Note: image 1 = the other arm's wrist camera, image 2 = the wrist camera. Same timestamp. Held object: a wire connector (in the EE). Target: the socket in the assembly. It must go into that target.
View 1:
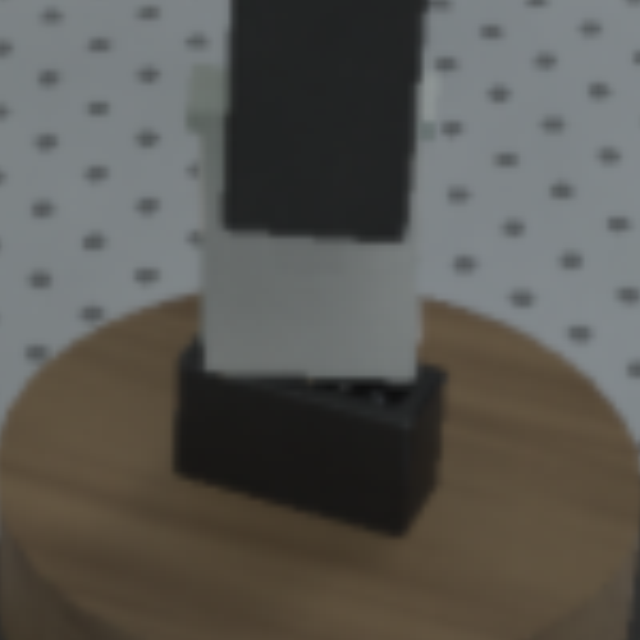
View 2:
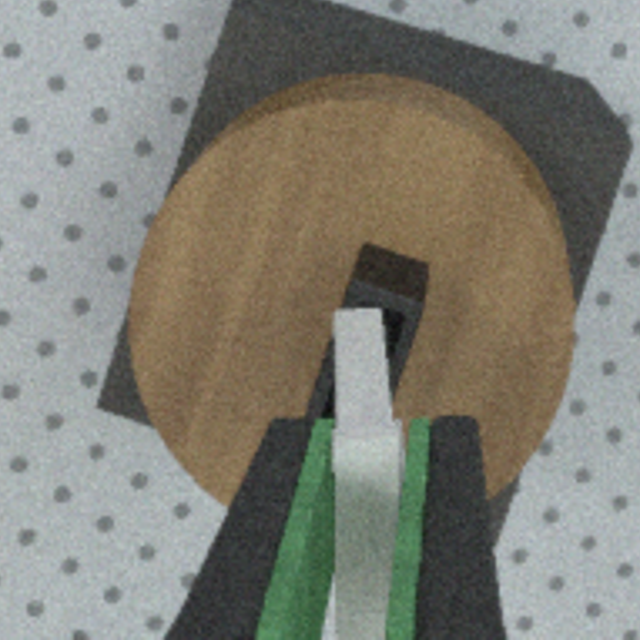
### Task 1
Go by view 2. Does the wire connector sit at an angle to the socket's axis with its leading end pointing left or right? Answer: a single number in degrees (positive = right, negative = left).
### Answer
-8
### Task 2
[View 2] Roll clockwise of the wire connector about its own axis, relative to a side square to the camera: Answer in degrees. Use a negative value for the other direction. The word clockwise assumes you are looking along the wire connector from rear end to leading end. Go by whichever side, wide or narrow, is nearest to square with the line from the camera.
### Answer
3
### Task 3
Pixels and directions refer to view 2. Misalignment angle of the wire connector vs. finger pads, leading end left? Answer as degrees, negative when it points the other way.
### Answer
8
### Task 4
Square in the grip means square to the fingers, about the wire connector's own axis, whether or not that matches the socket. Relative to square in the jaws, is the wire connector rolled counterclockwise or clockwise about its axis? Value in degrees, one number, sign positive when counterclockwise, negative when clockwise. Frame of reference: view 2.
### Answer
0
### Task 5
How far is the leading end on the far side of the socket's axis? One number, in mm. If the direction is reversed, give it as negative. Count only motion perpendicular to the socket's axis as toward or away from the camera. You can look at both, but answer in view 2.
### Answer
0.0
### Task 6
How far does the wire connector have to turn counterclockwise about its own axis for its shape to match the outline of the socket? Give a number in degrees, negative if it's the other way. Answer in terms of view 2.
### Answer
-19
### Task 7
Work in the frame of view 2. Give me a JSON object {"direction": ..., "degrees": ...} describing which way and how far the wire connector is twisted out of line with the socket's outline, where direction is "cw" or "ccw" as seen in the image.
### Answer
{"direction": "ccw", "degrees": 19}
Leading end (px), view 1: (311, 356)
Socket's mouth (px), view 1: (311, 363)
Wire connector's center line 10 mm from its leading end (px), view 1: (311, 268)
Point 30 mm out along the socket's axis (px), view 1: (326, 53)
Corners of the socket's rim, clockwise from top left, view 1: (226, 320), (423, 372), (399, 408), (199, 354)
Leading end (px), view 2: (358, 383)
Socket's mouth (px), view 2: (359, 379)
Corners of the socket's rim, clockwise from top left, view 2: (360, 298), (407, 314), (357, 460), (311, 445)
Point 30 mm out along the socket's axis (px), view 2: (323, 540)
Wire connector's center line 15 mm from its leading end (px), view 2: (362, 457)
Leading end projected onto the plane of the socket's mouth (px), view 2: (359, 380)
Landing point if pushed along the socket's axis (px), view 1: (310, 363)
